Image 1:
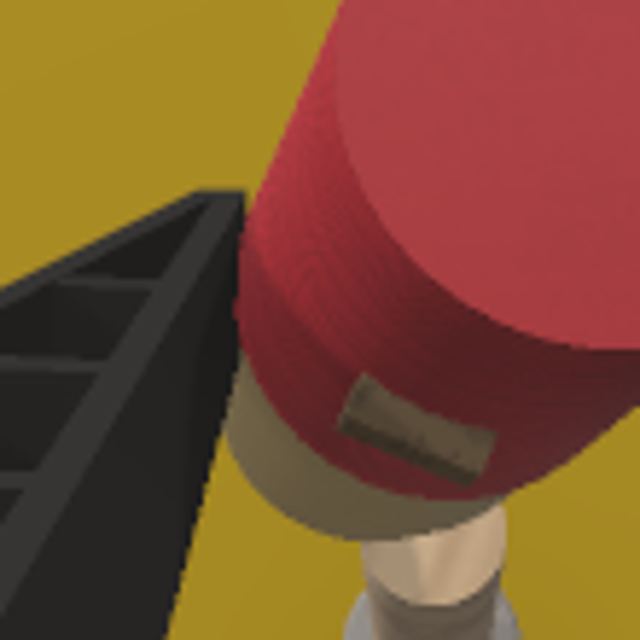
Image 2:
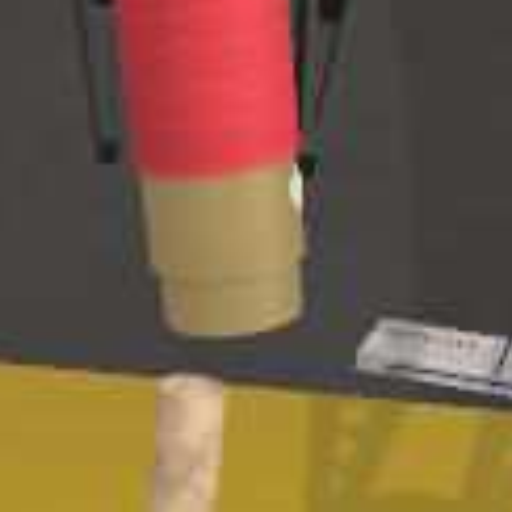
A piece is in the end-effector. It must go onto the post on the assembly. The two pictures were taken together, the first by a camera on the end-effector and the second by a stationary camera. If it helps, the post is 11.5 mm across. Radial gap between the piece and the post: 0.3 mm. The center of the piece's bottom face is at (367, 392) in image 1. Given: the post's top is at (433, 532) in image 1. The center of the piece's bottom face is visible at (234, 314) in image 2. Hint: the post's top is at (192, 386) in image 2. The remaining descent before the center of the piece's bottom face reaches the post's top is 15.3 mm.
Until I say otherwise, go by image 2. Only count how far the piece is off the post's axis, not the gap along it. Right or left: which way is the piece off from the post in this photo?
It's off to the right.

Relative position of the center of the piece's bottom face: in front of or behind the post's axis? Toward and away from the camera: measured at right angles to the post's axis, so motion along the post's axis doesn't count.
In front

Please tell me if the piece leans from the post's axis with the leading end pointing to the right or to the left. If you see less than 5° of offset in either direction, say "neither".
Right
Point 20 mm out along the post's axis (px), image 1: (433, 477)
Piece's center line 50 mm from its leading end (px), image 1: (531, 177)
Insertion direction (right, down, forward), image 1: [-0.01, 0.29, 0.96]
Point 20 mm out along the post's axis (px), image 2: (203, 272)
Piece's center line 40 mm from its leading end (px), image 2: (207, 69)
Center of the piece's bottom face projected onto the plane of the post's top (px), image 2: (225, 403)
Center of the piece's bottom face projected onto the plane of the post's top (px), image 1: (372, 440)
